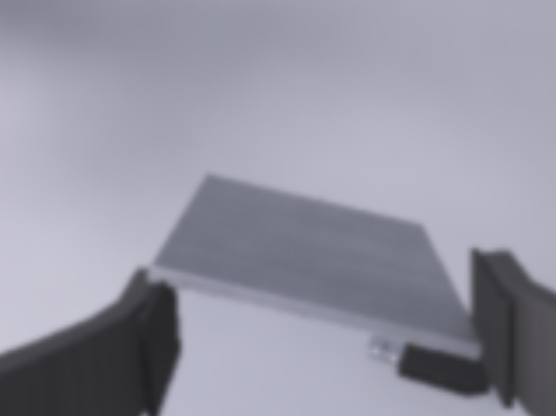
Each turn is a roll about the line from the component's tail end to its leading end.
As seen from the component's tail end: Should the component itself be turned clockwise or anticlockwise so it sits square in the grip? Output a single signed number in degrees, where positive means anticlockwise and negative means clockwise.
+16

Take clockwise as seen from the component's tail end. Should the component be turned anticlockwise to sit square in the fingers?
Yes
